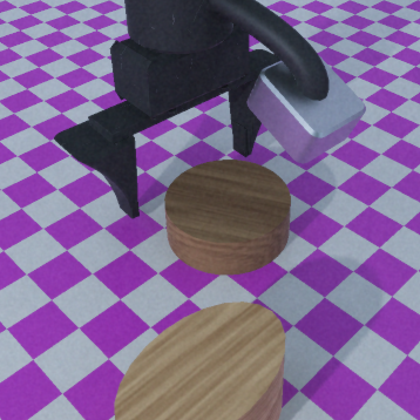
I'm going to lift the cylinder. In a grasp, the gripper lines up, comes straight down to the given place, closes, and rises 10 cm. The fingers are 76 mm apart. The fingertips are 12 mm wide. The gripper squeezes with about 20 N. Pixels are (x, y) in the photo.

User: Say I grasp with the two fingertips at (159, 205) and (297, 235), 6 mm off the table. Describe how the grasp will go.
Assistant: It's held firmly, and lifts cleanly.
